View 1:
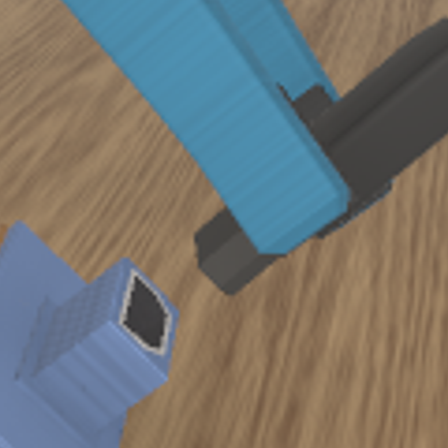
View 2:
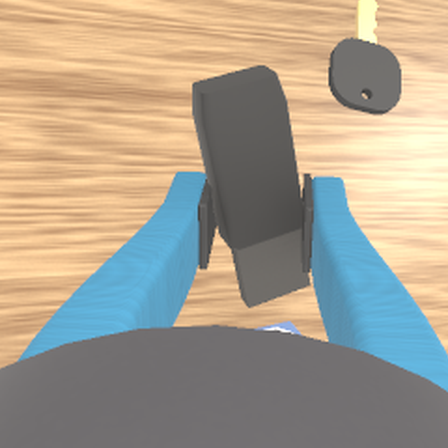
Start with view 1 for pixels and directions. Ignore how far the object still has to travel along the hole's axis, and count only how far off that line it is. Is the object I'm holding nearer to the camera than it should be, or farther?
It's nearer than it should be.
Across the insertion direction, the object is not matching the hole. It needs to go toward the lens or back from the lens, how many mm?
Back from the lens, 2.3 mm.
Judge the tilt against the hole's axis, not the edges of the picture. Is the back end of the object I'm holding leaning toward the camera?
No.
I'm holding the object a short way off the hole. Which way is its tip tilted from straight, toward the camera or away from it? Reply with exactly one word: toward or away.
toward
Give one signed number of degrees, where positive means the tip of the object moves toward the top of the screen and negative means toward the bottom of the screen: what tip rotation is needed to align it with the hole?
3.7
